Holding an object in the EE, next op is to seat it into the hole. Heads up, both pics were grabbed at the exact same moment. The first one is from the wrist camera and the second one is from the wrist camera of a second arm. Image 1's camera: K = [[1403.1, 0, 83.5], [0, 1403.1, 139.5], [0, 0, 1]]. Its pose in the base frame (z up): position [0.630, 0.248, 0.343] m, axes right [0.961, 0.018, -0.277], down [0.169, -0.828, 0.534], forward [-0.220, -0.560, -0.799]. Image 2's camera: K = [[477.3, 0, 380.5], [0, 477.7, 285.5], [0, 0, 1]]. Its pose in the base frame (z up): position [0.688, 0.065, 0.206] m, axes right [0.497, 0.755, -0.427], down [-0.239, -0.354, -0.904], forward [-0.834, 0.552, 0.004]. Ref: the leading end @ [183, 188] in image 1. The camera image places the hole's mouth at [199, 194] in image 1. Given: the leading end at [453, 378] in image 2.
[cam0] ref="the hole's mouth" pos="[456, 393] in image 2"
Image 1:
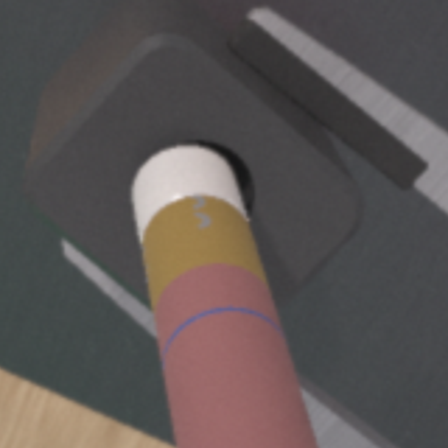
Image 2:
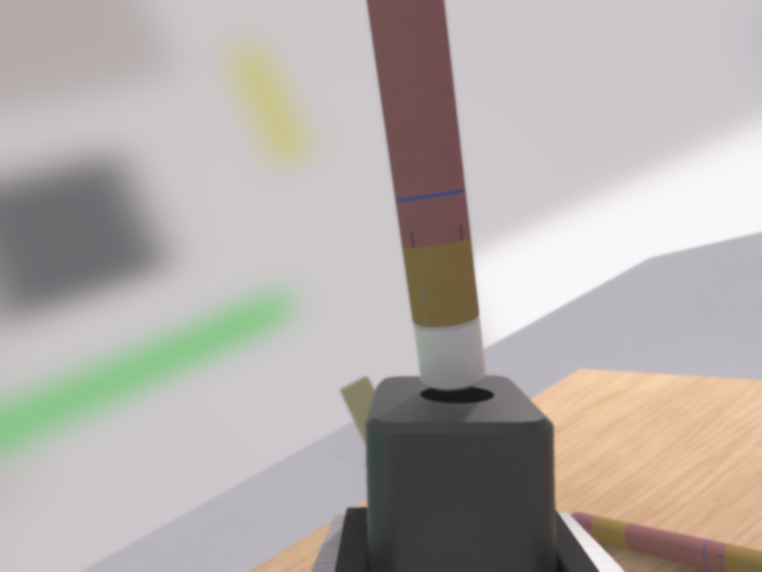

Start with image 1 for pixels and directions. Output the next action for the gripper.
Tilt the object's rear end 13° nearer to the camera, pivoting on its leading end. Move the object 2.1 mm to the right and 2.1 mm further from the camera. Then guide it straight in.
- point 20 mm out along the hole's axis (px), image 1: [208, 238]
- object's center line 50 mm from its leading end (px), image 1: [236, 407]
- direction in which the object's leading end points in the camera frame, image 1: [-0.06, -0.46, 0.89]
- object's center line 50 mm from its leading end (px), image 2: [424, 152]
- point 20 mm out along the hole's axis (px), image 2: [454, 303]
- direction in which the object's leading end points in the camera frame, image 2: [0.15, 0.97, 0.21]
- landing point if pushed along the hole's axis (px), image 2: [453, 390]
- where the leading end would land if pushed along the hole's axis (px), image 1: [182, 183]
